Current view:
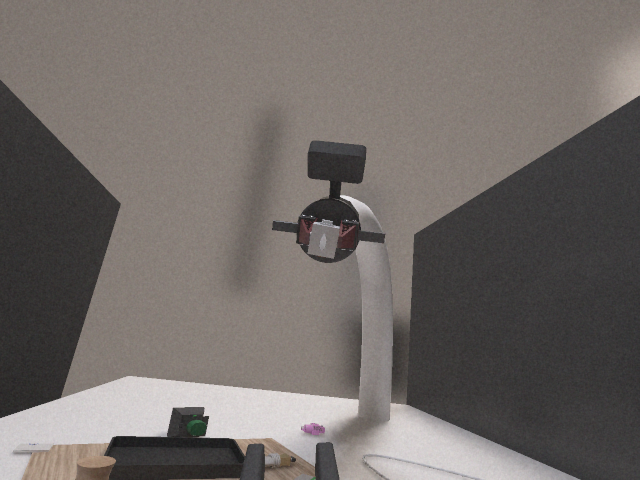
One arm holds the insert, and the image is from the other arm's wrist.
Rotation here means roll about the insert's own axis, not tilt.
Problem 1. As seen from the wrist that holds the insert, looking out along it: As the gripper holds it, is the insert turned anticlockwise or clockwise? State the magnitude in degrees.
Anticlockwise, 4.4°
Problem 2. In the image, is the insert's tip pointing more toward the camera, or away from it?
Toward
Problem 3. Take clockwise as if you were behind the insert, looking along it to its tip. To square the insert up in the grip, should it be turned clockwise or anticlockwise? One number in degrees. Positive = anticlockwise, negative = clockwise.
-4.4
